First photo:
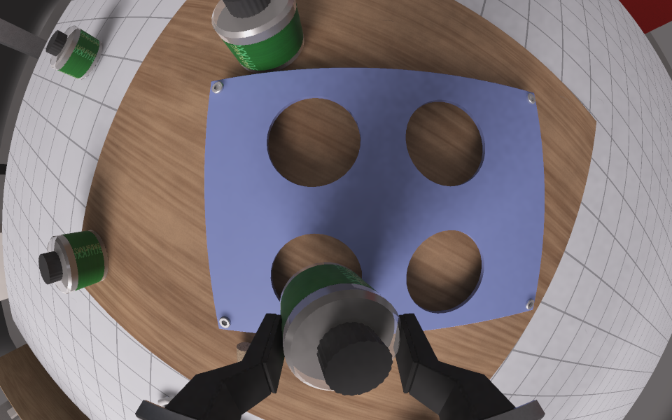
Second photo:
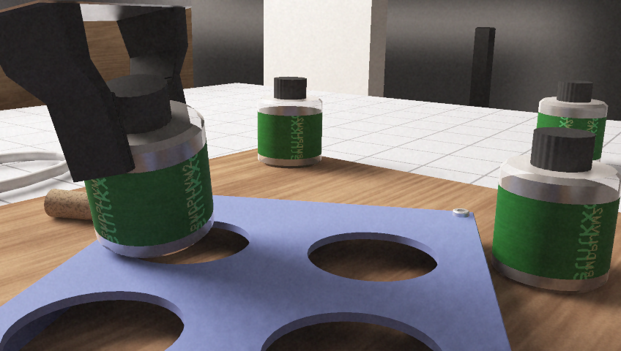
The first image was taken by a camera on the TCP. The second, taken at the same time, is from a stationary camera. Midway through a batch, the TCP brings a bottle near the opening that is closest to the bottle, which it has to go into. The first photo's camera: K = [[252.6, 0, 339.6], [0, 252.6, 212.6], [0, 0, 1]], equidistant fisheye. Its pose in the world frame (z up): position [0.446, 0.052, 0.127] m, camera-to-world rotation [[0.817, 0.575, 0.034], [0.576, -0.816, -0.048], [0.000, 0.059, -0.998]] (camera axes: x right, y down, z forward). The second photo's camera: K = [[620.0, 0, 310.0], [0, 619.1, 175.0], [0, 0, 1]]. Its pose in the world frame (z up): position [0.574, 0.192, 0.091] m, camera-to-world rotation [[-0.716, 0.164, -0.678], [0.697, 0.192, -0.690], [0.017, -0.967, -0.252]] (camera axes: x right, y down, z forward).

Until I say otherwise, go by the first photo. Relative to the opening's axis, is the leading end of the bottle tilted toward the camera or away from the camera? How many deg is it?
Away, 4°

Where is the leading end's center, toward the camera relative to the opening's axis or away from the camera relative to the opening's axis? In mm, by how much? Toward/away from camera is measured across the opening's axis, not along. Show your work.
The first photo: leading end at (323, 302), opening at (315, 279)
The second photo: leading end at (156, 226), opening at (187, 239)
Let g be the gap along the axis, d the offset away from the first photo's camera, and s the offset to the right in the first photo
s ≈ 5.9 mm
In the first photo it looks 9.6 mm out along the axis: 0.33 g + 0.94 d - 0.07 s = 9.6
In the second photo it looks 5.1 mm out along the axis: 0.94 g + 0.2 d - 0.29 s = 5.1
Solving: g = 5.4 mm, d = 8.8 mm
Final answer: Away, 8.8 mm

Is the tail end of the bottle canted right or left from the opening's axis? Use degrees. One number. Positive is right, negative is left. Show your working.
Leading end at (323, 302)
50 mm back along its center line: (356, 364)
If it were straight, that would be at (313, 369)
The difference has a component of 41.8 px right
At about 3.48 px/mm, that's 41.8 / 3.48 = 12.0 mm
Its tail end leans asin(12.0 / 50) = 14° that way, so its leading end points left
Final answer: 14

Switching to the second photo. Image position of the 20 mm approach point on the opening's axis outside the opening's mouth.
(186, 186)

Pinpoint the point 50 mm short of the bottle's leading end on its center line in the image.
(135, 93)

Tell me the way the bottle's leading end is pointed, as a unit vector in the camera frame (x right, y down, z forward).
[0.01, 0.87, 0.48]

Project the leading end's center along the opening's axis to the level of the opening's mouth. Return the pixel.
(157, 241)

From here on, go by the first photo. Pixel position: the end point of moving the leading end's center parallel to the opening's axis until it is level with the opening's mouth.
(324, 298)
